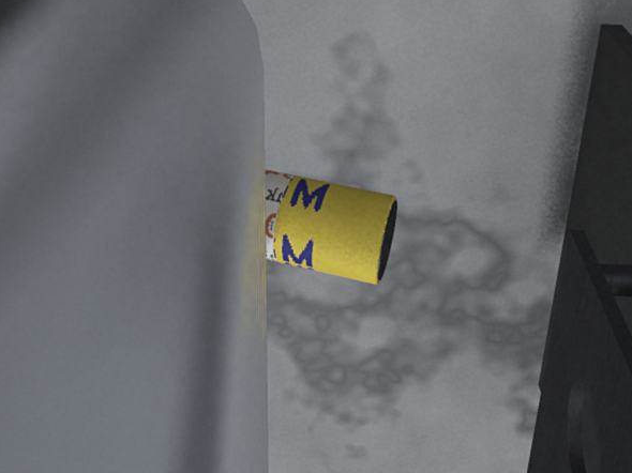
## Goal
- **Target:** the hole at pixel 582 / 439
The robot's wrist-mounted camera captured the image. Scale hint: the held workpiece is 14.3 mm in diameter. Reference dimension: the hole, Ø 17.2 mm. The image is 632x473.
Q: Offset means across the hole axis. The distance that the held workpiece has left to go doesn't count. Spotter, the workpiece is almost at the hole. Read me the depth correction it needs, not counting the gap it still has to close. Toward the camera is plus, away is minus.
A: +2.0 mm
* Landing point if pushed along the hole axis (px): (574, 247)
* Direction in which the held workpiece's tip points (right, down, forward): [0.95, 0.19, -0.24]

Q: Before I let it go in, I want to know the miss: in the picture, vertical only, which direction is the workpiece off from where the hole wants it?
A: Up

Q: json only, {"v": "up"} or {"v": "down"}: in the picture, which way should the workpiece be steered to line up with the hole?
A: {"v": "down"}

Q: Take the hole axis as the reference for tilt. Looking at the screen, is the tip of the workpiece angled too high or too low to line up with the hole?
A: Too low

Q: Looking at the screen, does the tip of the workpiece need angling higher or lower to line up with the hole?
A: Higher
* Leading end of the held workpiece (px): (388, 240)
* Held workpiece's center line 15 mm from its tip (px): (297, 220)
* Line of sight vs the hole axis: 75°
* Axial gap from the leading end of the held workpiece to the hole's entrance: 28.8 mm

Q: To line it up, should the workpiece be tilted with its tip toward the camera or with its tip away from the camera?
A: Tilt it 8° with its tip away from the camera.
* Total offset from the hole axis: 28.3 mm
